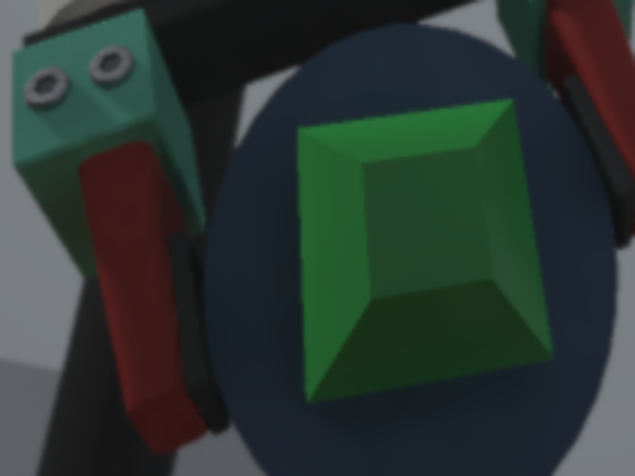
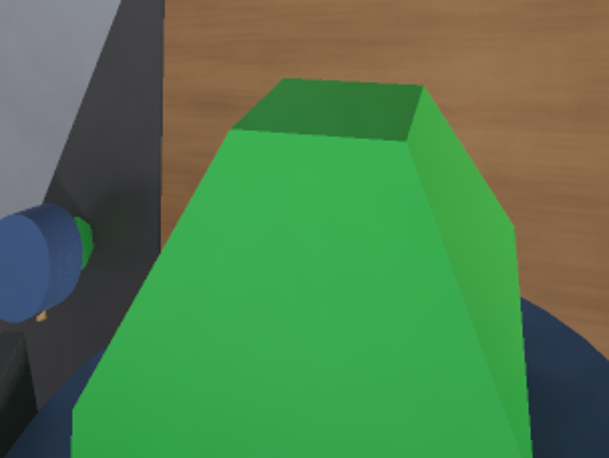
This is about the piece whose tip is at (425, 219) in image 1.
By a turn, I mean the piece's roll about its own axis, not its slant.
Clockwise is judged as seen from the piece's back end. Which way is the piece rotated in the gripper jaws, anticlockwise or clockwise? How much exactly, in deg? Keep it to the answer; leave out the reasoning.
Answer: 13° anticlockwise
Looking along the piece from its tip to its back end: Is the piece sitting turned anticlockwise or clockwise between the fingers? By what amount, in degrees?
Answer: 13° clockwise
